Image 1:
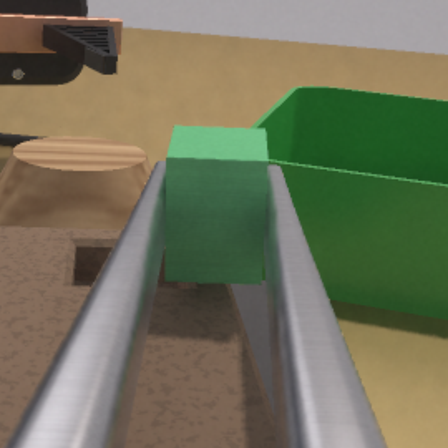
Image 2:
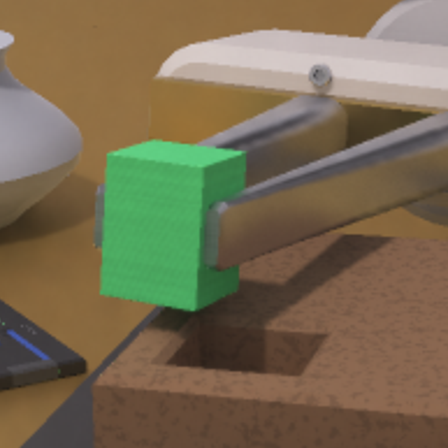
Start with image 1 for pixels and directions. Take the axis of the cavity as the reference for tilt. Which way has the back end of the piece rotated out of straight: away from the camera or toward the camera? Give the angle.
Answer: Toward the camera, 5.5°
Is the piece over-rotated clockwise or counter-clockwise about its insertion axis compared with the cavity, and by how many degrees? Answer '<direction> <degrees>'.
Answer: clockwise 8.2
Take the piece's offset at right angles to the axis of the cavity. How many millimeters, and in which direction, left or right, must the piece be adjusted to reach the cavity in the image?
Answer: 16 mm, left
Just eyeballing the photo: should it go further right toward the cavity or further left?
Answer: It should go further left.
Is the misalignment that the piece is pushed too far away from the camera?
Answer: No
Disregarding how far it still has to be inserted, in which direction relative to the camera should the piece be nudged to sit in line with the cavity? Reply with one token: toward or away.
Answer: away
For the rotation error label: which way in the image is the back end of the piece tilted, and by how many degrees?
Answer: Left, 2.7°
